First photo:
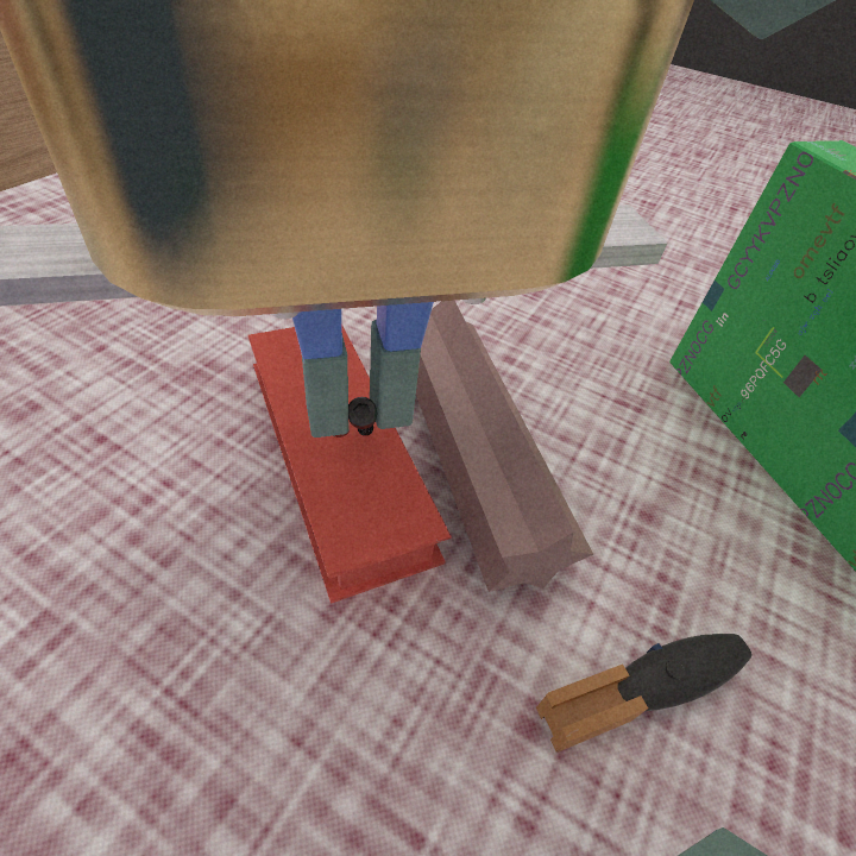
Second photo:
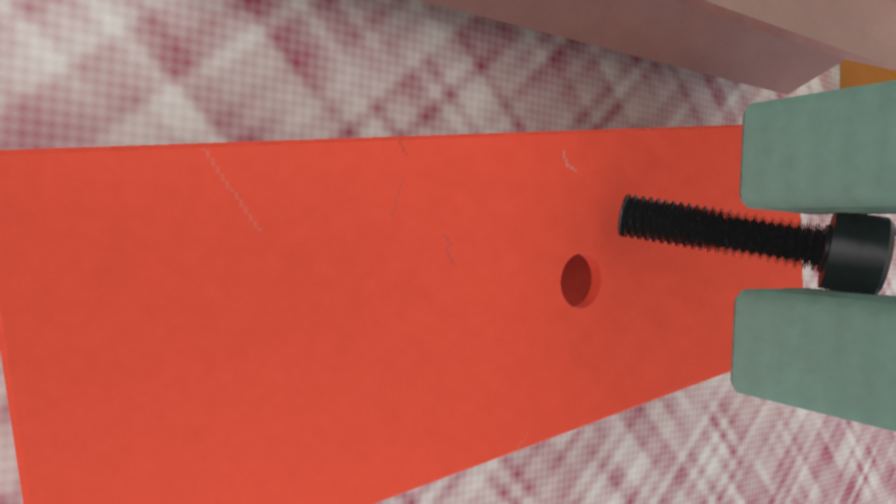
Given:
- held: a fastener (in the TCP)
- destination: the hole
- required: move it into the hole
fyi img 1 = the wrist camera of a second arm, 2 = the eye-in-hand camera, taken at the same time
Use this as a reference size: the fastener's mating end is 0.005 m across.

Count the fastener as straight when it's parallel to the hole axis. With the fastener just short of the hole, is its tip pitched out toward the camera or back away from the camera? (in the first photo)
Back away from the camera

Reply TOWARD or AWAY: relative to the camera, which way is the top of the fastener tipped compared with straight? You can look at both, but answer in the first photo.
TOWARD

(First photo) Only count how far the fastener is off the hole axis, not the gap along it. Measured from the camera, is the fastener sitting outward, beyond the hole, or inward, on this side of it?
Inward

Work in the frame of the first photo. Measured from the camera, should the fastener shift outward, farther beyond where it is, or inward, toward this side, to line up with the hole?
Outward
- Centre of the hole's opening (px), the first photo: (339, 429)

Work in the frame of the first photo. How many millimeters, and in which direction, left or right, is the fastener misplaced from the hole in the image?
8.0 mm, right

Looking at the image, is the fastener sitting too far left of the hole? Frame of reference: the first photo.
No
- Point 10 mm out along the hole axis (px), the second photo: (653, 289)
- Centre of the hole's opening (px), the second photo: (581, 280)

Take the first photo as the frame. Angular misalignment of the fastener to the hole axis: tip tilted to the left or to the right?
Right

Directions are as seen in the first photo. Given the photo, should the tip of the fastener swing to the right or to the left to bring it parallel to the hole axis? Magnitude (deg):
Left, 4°
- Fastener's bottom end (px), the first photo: (365, 428)
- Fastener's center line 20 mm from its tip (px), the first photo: (362, 414)
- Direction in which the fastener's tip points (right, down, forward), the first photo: [-0.07, 0.17, 0.98]
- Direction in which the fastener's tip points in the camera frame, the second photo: [-0.88, -0.19, 0.44]
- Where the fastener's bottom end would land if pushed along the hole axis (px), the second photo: (604, 215)
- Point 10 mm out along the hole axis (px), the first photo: (338, 406)
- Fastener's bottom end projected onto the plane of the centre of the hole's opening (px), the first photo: (365, 434)
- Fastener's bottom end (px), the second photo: (623, 214)
